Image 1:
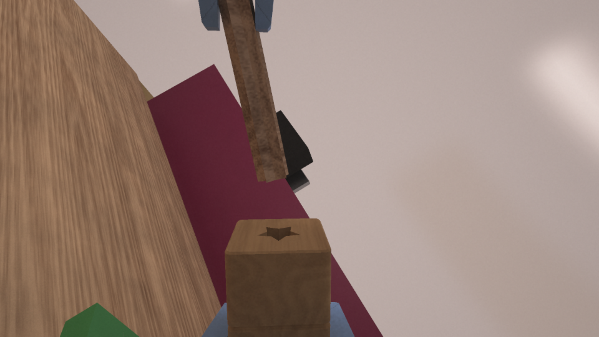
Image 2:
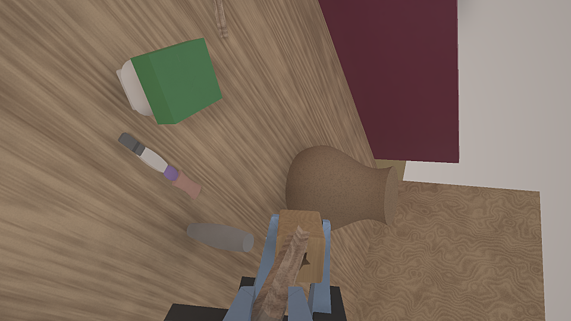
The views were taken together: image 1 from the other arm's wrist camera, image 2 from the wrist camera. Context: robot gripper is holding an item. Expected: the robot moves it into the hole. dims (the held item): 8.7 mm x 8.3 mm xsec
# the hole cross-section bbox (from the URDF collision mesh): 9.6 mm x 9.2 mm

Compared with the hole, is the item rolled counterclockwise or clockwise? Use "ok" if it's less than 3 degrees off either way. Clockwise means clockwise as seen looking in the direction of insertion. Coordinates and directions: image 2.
clockwise
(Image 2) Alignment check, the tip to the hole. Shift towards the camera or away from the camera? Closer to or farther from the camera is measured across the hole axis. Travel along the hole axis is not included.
away
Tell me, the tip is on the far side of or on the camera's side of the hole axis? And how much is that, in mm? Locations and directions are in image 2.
16 mm to the camera's side
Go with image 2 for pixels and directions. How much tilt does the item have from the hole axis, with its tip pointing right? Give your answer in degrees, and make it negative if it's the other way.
11
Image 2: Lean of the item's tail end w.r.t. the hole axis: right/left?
left
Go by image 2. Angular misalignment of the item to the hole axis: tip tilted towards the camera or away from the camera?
away
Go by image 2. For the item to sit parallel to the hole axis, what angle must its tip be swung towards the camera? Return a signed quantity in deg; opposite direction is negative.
2
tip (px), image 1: (274, 178)
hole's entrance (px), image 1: (278, 232)
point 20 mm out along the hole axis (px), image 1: (277, 144)
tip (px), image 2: (299, 235)
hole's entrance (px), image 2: (299, 260)
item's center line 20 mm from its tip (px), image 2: (289, 260)
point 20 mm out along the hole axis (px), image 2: (301, 287)
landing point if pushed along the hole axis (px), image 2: (299, 225)
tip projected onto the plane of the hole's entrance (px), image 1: (274, 212)
